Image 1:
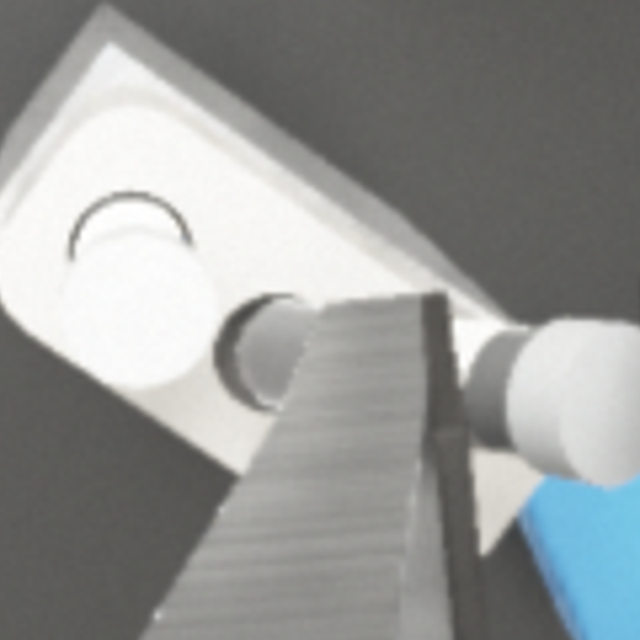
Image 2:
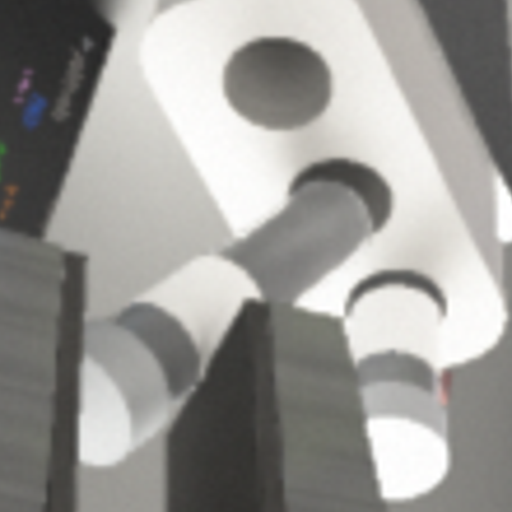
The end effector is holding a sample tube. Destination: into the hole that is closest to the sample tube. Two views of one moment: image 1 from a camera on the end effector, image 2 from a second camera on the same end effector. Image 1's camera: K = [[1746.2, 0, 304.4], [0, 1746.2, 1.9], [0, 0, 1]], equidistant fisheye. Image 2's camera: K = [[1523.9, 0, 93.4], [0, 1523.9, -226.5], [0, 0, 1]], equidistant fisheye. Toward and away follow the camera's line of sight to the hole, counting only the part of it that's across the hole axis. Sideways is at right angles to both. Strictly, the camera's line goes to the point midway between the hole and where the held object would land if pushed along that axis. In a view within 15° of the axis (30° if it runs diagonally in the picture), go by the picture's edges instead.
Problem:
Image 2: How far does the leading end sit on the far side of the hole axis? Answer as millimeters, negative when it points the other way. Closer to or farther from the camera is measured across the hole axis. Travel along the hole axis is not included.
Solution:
+0.7
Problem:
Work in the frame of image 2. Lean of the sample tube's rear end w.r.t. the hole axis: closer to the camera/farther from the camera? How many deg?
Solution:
Closer, 8.3 deg
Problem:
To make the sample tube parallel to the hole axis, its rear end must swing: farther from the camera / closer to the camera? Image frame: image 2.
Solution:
Farther
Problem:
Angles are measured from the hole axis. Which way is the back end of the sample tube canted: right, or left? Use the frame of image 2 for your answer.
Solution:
It's canted left.
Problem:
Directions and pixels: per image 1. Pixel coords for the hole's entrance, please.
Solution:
(276, 353)
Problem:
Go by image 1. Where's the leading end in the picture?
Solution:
(278, 353)
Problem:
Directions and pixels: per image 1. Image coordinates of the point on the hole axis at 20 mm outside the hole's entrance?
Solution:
(298, 405)
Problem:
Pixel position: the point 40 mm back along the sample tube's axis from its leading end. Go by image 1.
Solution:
(547, 395)
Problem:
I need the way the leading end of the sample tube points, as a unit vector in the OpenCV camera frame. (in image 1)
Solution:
[-0.59, 0.07, 0.80]
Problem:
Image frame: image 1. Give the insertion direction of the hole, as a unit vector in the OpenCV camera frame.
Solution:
[-0.12, -0.05, 0.99]
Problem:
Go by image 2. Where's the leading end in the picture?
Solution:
(335, 219)
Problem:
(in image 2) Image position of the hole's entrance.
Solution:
(339, 202)
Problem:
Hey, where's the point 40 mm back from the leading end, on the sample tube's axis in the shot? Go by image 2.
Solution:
(129, 369)
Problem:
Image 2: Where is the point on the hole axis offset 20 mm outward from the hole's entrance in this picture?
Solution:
(329, 309)
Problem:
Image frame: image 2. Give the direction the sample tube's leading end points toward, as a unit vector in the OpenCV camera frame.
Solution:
[0.64, -0.17, 0.75]
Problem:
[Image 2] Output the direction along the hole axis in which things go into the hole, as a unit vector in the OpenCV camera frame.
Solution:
[0.19, -0.37, 0.91]
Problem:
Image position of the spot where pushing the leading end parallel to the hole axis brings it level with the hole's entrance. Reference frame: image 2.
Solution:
(336, 206)
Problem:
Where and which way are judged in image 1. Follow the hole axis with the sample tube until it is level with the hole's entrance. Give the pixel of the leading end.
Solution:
(275, 346)
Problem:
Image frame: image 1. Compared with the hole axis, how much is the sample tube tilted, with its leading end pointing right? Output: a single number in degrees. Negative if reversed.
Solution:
-29.4
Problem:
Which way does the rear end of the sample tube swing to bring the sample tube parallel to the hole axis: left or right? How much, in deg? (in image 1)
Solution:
Left, 29.4 deg
